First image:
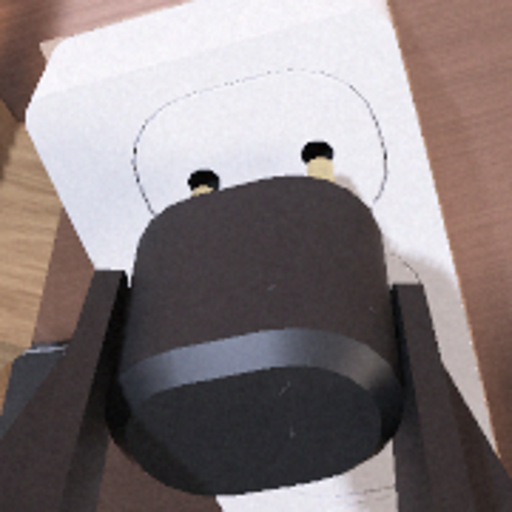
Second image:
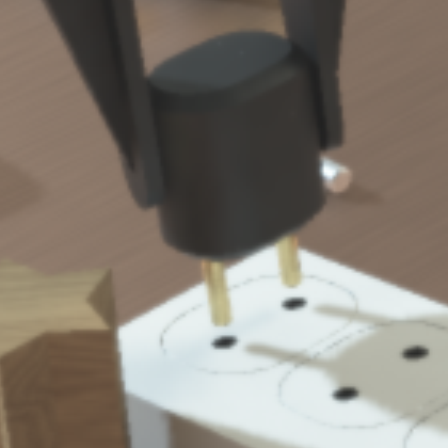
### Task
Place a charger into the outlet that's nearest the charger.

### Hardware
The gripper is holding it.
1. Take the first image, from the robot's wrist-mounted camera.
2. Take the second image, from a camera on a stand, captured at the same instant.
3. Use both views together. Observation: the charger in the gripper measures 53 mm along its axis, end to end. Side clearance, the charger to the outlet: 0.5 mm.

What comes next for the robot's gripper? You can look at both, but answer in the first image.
It's lined up and straight, so slide it straight in.
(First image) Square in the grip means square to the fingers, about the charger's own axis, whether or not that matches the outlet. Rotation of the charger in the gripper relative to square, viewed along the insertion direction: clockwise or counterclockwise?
Counterclockwise
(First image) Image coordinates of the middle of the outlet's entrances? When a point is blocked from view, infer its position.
(260, 168)
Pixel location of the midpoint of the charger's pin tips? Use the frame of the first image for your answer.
(261, 182)
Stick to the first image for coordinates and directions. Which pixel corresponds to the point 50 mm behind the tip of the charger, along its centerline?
(253, 419)
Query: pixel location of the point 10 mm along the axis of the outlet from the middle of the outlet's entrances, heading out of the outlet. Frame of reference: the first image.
(259, 204)
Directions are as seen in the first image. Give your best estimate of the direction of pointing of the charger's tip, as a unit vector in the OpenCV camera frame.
[0.04, -0.48, 0.88]
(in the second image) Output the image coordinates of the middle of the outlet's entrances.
(259, 322)
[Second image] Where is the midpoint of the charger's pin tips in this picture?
(257, 303)
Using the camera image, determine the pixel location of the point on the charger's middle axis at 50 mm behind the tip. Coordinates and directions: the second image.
(222, 74)
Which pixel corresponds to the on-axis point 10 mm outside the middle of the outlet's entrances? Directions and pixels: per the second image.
(253, 278)
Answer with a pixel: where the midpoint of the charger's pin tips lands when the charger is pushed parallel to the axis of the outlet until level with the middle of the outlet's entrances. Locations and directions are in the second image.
(260, 321)
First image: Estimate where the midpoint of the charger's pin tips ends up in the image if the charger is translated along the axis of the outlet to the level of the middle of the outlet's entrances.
(262, 167)
